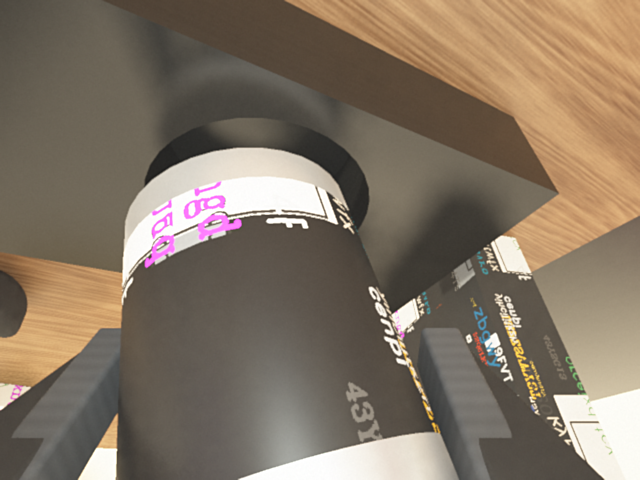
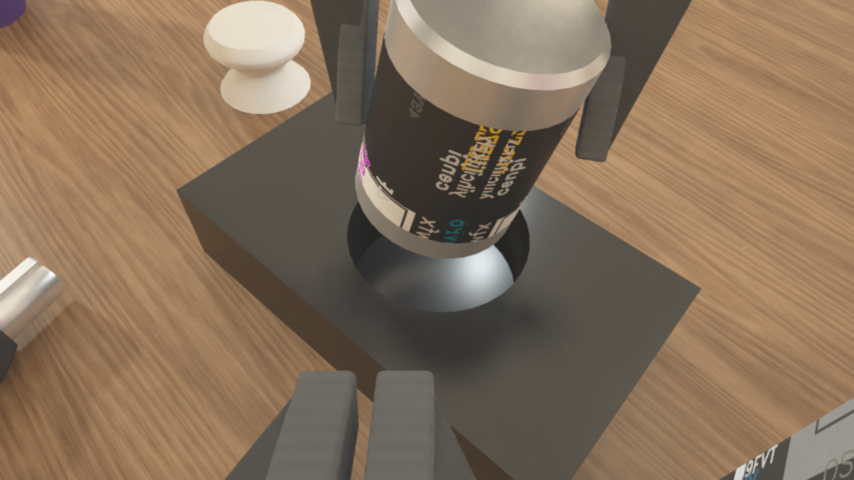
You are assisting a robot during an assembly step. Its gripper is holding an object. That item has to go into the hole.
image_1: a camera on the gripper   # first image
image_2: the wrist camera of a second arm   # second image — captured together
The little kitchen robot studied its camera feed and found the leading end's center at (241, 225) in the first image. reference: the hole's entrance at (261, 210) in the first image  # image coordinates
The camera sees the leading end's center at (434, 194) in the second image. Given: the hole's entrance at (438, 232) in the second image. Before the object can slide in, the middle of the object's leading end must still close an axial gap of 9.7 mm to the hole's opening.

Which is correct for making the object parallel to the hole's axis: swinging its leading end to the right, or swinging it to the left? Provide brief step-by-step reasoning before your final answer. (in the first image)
Leading end at (241, 225)
30 mm back along its center line: (265, 351)
If it were straight, that would be at (233, 356)
The difference has a component of 32.3 px to the right
At about 5.63 px/mm, that's 32.3 / 5.63 = 5.7 mm
Its rear end leans asin(5.7 / 30) = 11° that way, so its leading end points to the left
Answer: Right

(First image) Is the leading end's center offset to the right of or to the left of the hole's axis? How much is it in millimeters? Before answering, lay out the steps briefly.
Leading end at (241, 225), hole at (261, 210)
Gap along the axis ≈ 9.7 mm
Pushed straight in, it lands at (243, 194)
Its miss has a component of 17.9 px to the left
Scale that way ≈ 4.12 px/mm
Offset = 17.9 / 4.12 = 4.3 mm
Answer: 4.3 mm left

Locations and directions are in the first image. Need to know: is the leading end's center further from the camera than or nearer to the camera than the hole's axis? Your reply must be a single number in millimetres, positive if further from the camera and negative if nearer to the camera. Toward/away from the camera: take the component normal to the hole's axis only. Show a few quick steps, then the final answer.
The first image: leading end at (241, 225), hole at (261, 210)
The second image: leading end at (434, 194), hole at (438, 232)
Let g be the gap along the axis, d the offset away from the first image's camera, and s the offset to the right in the first image
s ≈ -4.3 mm
In the first image it looks 3.7 mm out along the axis: 0.75 g + 0.66 d + 0.02 s = 3.7
In the second image it looks 11.1 mm out along the axis: 0.62 g - 0.75 d - 0.25 s = 11.1
Solving: g = 9.7 mm, d = -5.3 mm
Answer: -5.3
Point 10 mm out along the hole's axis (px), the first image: (260, 241)
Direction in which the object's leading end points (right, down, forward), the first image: [-0.26, -0.78, 0.57]
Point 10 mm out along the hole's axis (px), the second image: (440, 211)
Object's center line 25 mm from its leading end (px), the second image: (457, 135)
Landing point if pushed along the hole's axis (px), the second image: (432, 215)

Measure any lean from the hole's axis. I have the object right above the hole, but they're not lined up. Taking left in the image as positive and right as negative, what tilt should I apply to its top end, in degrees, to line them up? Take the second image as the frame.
11°

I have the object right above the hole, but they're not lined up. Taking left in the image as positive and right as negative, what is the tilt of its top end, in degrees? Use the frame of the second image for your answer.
-11°
